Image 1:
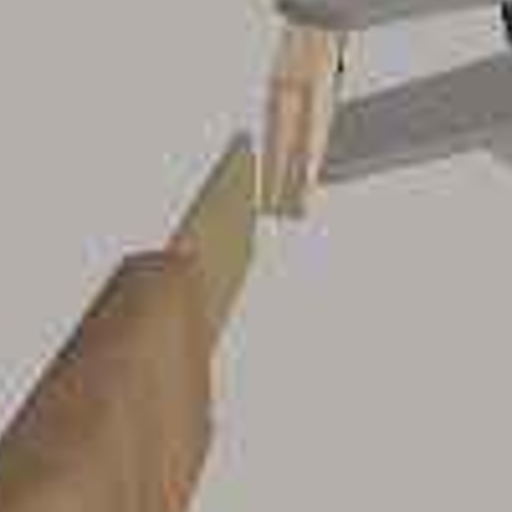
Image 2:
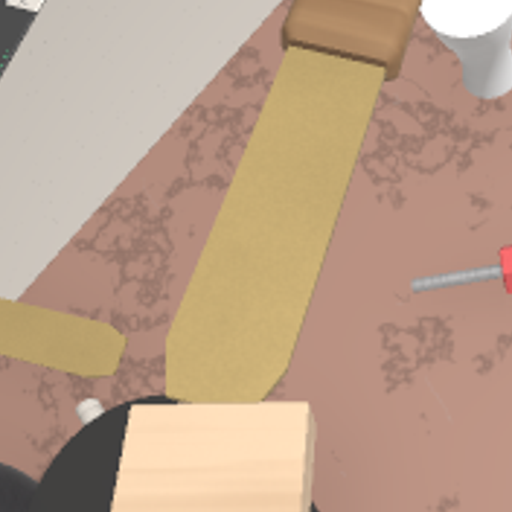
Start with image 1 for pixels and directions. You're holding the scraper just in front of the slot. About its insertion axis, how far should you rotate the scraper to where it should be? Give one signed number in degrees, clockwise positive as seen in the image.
+8°

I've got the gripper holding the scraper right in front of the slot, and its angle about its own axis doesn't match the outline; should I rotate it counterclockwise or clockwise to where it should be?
Rotate it 8° clockwise.

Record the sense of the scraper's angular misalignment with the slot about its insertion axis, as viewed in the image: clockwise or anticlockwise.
anticlockwise

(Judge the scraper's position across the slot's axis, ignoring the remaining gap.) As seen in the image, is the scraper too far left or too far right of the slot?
Too far left

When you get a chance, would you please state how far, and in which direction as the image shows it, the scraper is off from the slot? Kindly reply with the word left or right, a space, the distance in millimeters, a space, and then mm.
left 3.5 mm

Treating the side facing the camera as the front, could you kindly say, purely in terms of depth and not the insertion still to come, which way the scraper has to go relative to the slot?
Toward the front

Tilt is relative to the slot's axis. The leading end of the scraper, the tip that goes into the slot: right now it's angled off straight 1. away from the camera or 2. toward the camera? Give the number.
1

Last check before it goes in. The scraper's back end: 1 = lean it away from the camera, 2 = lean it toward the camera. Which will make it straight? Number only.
1
